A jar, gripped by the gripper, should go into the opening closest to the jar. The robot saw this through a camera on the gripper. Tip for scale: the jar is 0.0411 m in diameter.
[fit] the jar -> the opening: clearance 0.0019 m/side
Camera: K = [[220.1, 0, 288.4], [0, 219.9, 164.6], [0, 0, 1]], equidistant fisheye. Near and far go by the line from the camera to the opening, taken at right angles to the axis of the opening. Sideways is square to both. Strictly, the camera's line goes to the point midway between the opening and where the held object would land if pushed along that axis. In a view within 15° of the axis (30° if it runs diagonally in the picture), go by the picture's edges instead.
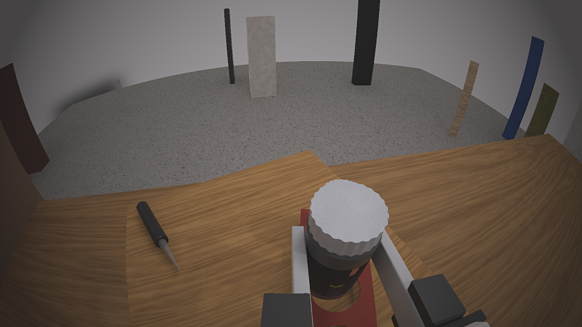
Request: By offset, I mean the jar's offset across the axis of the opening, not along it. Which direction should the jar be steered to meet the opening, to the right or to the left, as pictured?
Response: It should be steered to the right.

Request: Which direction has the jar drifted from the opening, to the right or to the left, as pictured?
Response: It has drifted to the left.
